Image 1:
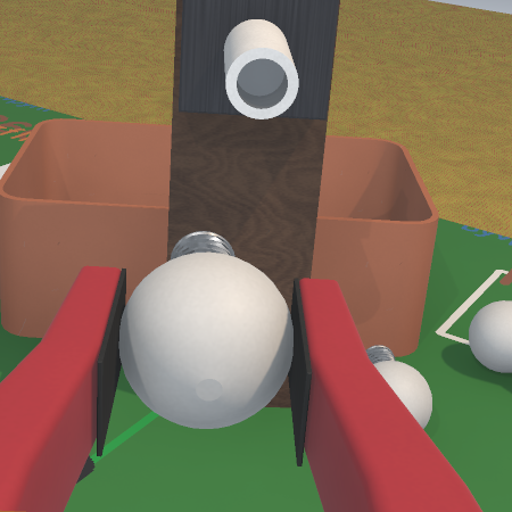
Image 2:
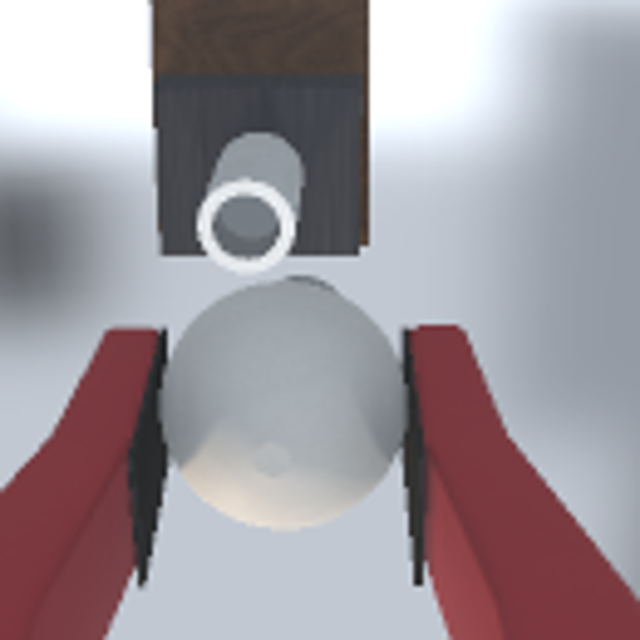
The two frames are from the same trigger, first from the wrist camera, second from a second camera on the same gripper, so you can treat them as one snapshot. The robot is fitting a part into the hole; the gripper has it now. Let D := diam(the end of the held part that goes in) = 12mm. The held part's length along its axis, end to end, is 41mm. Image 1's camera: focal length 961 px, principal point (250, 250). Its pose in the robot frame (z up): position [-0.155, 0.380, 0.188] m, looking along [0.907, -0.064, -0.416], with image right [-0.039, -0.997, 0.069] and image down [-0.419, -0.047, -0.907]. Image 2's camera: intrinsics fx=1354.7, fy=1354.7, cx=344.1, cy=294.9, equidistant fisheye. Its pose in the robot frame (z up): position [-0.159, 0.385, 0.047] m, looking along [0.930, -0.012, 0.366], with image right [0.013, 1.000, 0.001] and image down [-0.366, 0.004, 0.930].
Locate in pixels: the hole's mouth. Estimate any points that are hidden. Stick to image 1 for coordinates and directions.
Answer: (262, 84)

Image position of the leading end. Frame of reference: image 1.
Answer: (202, 258)

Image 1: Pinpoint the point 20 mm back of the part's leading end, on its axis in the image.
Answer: (205, 314)

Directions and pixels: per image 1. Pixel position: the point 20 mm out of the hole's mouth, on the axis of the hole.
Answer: (266, 106)

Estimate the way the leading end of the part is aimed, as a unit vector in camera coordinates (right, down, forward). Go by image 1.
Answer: [-0.07, -0.45, 0.89]

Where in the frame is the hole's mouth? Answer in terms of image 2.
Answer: (246, 227)

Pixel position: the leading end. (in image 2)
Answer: (301, 316)

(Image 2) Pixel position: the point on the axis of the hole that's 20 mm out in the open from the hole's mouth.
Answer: (236, 264)

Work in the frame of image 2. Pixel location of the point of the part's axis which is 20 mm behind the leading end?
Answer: (289, 377)

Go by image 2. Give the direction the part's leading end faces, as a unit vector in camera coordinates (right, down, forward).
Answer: [0.04, -0.34, 0.94]

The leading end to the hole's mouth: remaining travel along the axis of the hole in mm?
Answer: 75.2 mm

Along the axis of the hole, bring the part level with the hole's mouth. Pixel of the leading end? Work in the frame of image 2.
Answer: (319, 158)

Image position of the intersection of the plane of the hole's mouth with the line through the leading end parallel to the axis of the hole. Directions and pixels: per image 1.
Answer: (204, 131)

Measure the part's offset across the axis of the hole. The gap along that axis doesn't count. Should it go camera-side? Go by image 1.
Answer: Yes.

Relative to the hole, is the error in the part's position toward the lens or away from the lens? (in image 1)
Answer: Away from the lens

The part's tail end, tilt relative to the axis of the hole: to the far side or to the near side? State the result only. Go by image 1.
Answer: Far side

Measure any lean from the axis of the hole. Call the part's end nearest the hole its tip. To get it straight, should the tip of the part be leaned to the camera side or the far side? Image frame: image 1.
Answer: Lean it 2° to the far side.

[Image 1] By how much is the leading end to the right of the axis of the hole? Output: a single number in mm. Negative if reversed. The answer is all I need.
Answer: -15.3
